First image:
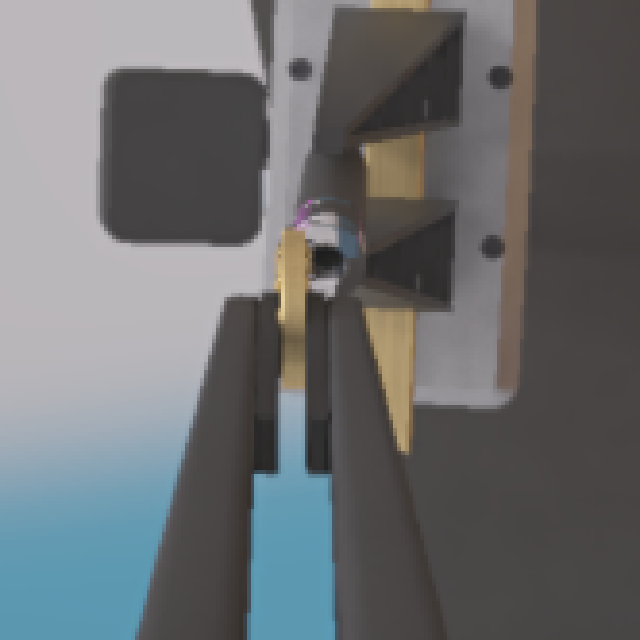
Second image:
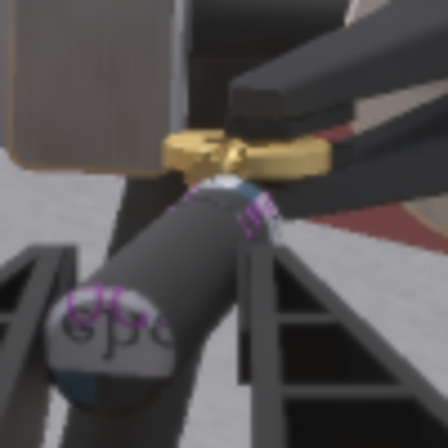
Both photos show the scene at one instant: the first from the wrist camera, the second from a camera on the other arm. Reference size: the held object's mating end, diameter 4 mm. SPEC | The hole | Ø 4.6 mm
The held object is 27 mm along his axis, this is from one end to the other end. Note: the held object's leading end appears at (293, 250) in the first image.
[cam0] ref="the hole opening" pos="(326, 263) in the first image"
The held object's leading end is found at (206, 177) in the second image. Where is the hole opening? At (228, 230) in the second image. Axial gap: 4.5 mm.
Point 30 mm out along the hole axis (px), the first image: (316, 363)
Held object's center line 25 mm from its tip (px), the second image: (259, 145)
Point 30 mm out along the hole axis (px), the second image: (289, 169)
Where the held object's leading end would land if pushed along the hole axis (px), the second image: (195, 186)
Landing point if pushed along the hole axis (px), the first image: (295, 238)
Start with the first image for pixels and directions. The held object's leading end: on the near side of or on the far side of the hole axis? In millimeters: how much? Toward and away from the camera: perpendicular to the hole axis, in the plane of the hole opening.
Near side, 2.6 mm
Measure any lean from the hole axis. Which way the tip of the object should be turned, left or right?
It should be turned to the right.
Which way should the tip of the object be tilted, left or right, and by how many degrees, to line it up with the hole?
Right, 3.1 degrees
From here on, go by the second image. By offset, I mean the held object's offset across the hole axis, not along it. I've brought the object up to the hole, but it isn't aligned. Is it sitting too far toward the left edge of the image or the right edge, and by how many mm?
The left edge, 3.0 mm
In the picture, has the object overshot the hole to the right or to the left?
It has overshot to the left.
